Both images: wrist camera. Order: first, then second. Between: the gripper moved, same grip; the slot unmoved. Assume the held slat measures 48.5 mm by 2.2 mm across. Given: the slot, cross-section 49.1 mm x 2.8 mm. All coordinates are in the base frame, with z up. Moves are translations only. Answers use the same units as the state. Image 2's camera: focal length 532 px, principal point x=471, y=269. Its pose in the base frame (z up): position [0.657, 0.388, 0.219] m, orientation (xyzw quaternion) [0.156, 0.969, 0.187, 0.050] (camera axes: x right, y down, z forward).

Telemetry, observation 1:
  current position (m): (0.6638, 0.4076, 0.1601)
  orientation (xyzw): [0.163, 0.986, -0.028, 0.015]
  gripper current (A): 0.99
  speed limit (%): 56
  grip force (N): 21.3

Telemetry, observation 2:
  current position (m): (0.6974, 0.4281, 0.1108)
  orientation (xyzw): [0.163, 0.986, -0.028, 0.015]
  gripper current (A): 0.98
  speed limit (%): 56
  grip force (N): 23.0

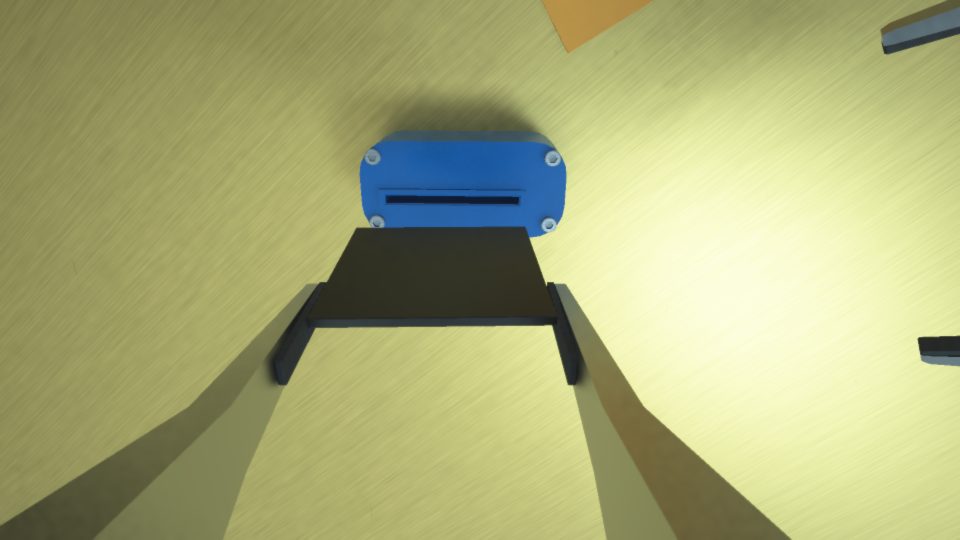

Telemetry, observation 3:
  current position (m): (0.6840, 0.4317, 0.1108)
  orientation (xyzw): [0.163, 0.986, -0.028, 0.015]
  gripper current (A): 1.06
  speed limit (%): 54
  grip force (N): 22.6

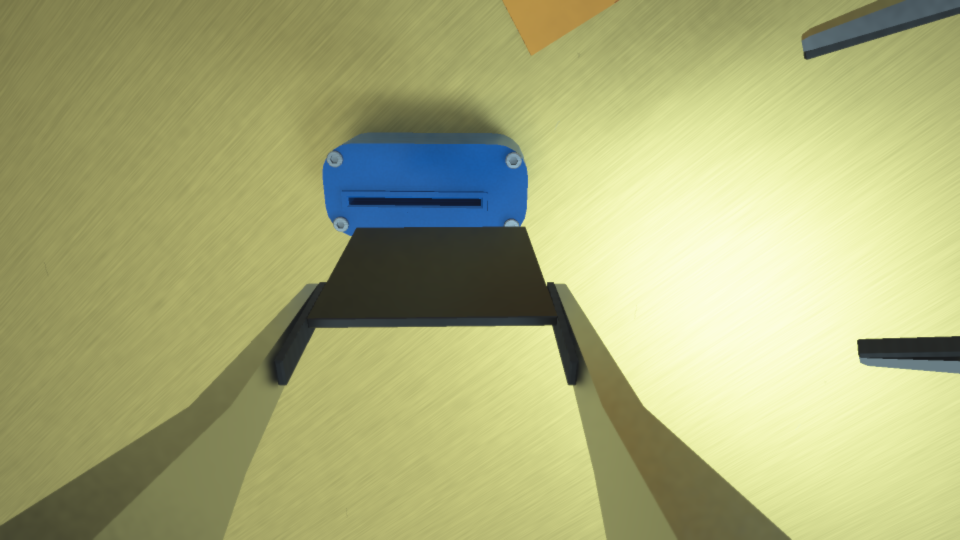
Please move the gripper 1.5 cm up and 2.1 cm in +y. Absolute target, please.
(0.6840, 0.4527, 0.1258)

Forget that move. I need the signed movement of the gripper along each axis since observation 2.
(-0.0134, 0.0036, 0.0000)
